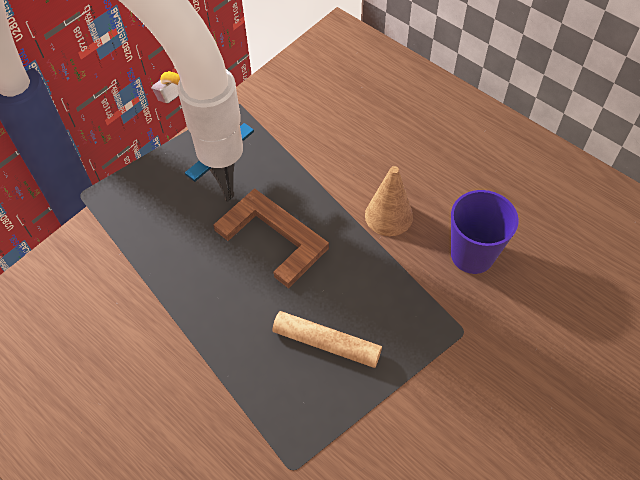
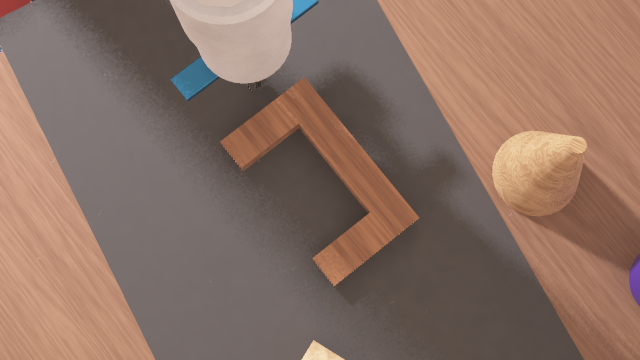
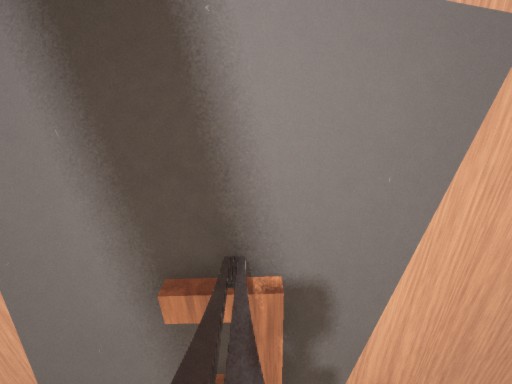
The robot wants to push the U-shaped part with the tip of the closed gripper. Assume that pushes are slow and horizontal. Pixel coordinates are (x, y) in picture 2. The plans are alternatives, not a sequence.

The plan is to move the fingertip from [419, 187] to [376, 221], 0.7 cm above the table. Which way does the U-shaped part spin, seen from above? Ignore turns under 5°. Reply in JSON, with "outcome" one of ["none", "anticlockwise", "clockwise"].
{"outcome": "clockwise"}

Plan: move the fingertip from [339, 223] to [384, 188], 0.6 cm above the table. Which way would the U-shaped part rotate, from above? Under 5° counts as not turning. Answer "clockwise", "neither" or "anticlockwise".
anticlockwise

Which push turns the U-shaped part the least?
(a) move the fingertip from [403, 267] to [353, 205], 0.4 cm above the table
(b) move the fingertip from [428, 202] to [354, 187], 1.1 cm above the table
(a)
